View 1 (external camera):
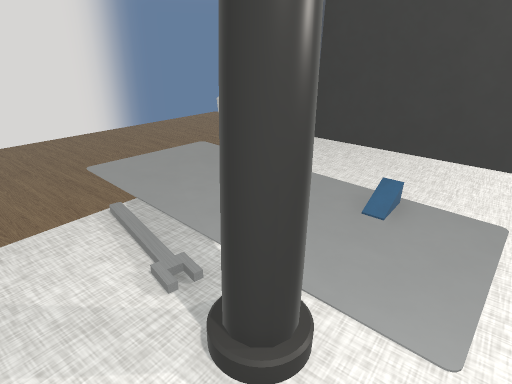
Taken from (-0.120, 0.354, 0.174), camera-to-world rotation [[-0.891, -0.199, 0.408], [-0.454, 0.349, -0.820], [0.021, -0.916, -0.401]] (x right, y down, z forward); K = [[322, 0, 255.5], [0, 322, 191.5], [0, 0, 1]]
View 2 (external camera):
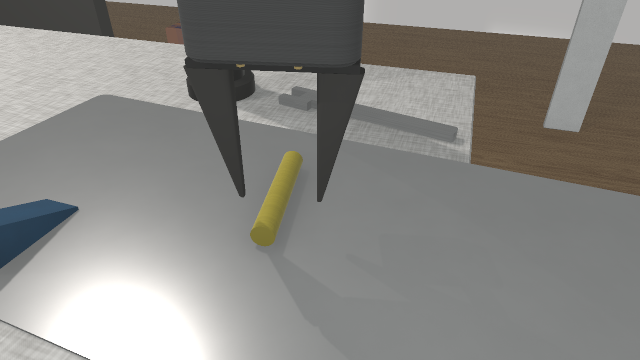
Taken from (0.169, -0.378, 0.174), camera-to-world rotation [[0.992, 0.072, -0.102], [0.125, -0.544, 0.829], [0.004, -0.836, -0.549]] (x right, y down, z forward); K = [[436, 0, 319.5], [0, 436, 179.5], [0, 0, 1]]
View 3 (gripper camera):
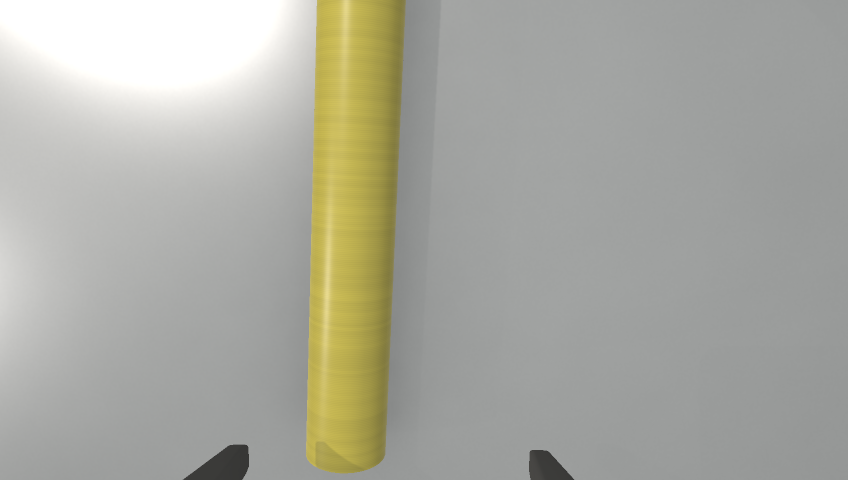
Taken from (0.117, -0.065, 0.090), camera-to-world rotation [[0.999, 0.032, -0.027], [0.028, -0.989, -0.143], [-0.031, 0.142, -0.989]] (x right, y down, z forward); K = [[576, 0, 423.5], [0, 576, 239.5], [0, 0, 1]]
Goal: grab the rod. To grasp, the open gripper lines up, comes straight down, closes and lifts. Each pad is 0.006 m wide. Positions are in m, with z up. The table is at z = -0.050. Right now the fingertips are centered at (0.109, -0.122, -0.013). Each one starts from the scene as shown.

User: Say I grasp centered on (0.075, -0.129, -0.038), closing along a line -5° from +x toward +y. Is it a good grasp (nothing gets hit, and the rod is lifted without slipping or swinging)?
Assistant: No.

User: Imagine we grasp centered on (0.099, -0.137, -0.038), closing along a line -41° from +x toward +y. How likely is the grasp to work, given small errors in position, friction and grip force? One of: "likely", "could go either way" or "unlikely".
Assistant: unlikely

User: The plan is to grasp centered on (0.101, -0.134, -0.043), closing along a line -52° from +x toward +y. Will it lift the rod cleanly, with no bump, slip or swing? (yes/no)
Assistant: no

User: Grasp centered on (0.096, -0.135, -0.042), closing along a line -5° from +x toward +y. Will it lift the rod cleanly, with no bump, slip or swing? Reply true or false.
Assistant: true

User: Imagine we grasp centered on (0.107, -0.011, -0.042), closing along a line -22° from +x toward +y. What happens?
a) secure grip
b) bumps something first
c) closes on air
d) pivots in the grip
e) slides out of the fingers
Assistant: c

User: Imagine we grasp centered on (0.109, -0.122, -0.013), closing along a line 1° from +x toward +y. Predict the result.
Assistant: The fingers miss it, and close on air.
